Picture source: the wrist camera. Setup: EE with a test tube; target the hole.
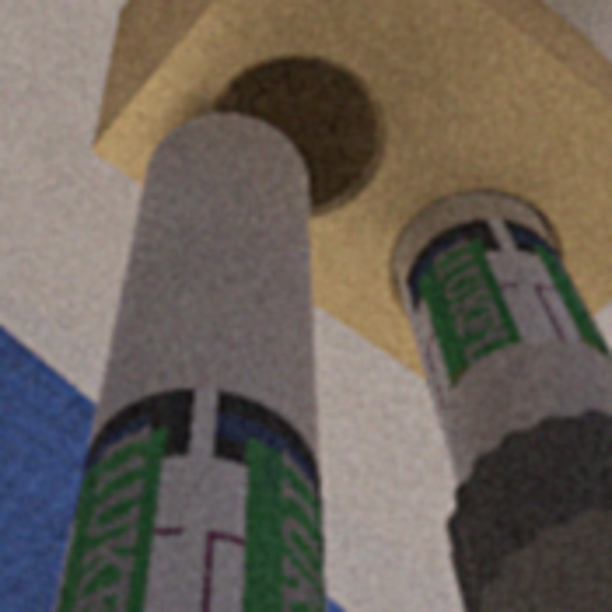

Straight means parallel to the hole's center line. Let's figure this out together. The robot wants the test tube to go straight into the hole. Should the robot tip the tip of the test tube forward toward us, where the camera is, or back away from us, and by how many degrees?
Back away from us, 3 degrees.
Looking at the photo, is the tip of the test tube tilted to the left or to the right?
To the right.
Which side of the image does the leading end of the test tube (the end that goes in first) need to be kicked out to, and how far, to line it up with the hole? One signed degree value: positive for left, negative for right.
4°
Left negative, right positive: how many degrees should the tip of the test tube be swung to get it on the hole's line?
-4°
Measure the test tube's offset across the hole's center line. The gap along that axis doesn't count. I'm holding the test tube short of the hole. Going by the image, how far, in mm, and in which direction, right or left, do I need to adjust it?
9 mm, right
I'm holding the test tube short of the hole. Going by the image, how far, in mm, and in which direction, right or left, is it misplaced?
9 mm, left
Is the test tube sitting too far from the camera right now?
Yes
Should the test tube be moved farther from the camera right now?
No
